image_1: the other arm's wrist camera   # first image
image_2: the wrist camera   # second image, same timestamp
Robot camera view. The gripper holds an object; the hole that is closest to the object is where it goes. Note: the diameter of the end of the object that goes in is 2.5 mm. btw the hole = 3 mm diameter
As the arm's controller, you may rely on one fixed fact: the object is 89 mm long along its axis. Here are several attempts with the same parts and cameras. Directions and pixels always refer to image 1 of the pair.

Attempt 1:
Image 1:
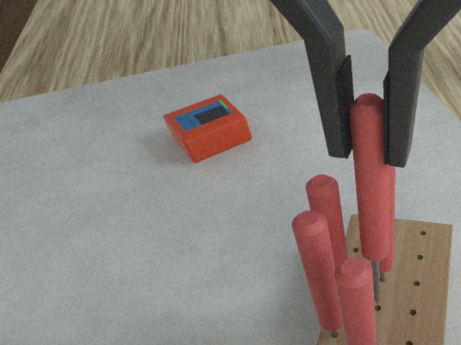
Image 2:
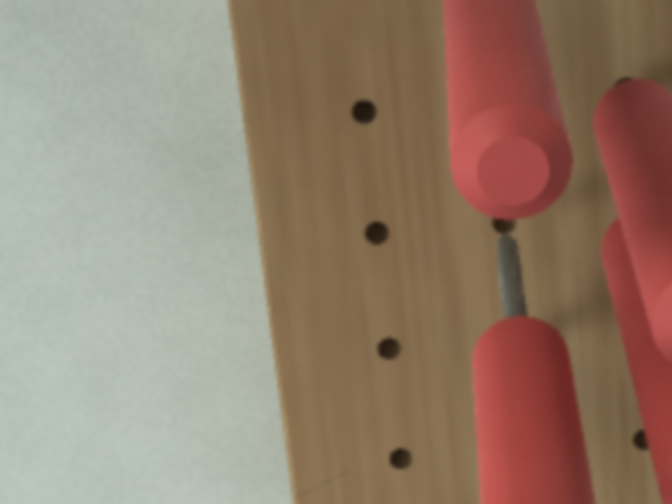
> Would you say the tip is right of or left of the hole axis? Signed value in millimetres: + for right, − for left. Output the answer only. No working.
0.0

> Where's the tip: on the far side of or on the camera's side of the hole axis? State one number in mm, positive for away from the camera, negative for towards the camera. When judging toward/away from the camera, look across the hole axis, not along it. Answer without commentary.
0.0

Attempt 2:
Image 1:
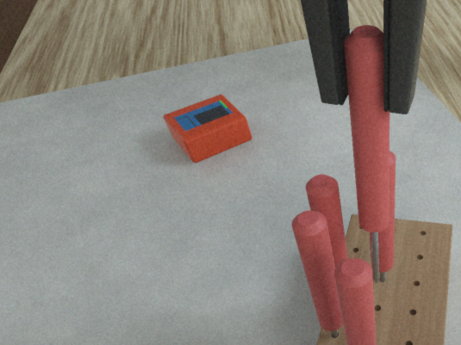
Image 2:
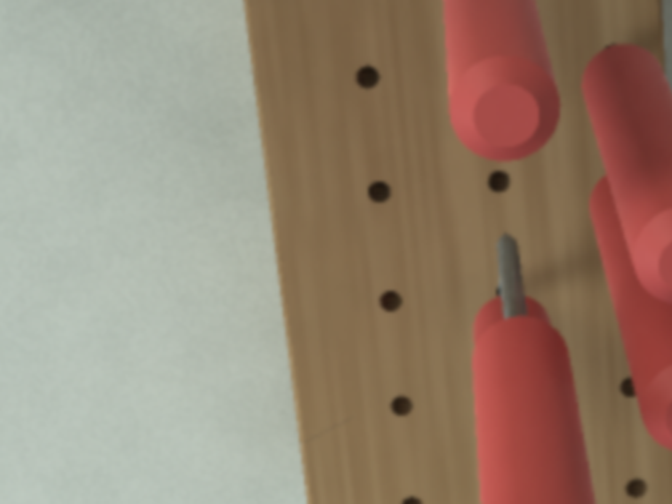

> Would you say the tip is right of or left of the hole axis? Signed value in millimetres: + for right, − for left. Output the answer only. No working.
0.0

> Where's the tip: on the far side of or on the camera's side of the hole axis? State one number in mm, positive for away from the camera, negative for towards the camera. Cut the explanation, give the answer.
-0.2
